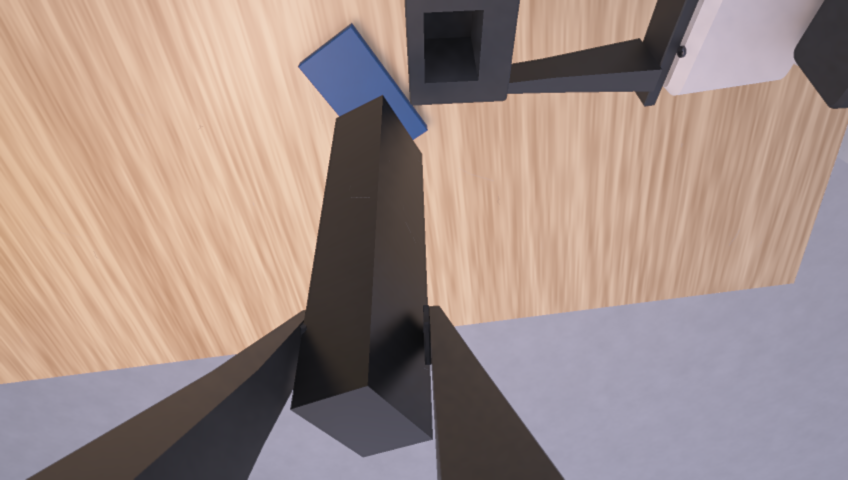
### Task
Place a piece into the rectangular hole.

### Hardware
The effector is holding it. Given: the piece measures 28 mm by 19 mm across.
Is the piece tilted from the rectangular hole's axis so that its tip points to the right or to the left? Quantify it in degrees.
right, 1°
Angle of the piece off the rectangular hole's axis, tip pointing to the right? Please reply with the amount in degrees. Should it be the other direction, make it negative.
1
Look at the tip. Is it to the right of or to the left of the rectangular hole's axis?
left
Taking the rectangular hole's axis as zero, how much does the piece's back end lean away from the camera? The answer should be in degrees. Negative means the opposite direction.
-9
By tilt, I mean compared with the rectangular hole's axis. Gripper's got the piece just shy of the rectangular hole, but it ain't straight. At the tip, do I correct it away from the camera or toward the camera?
Toward
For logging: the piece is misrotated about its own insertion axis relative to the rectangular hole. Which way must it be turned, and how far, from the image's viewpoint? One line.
clockwise 27 degrees
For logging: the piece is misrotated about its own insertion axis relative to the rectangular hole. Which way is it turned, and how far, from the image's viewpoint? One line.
counterclockwise 27 degrees
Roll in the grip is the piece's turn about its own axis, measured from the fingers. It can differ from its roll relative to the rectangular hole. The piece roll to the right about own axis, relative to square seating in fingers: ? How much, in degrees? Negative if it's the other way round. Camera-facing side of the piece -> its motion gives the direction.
-27
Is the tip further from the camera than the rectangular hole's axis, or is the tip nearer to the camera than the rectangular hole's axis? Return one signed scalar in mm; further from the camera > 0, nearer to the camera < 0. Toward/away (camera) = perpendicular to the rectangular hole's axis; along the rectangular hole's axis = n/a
13.1
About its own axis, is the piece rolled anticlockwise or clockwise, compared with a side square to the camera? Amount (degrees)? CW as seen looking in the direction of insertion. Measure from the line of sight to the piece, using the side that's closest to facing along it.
anticlockwise, 34°
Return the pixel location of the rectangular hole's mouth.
(452, 48)
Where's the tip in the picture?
(380, 136)
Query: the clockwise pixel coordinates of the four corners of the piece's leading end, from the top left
(335, 118), (382, 94), (422, 153), (378, 173)
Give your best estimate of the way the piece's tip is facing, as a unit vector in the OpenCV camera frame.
[-0.03, -0.71, 0.70]
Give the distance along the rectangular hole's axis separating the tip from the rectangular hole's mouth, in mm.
29.5 mm
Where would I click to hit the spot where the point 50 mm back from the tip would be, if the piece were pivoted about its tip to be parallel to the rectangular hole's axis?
(381, 252)
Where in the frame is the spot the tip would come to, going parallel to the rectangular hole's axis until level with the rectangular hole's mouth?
(379, 82)
